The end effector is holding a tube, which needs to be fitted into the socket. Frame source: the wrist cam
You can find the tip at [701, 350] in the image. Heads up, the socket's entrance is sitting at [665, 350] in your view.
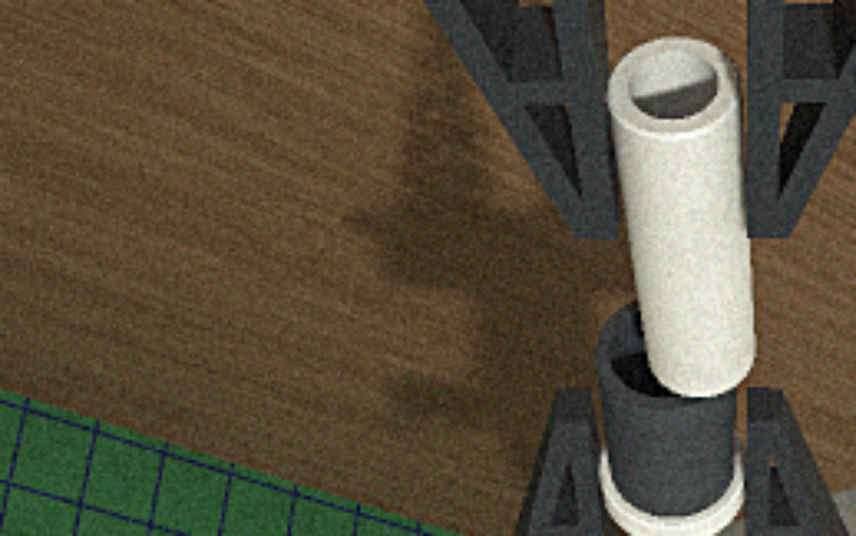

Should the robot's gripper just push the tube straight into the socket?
No. Swing the tube's rear end 2 degrees to the right and 4 degrees away from the viewer, pivoting on its tip. Shift the tube 4.2 mm to the left and 2.1 mm away from the viewer. Then slide it straight in.
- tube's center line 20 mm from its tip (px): [691, 253]
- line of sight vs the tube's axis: 31 degrees
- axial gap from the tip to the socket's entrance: 2.8 mm
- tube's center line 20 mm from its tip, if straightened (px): [697, 243]
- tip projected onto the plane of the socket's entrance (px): [701, 363]
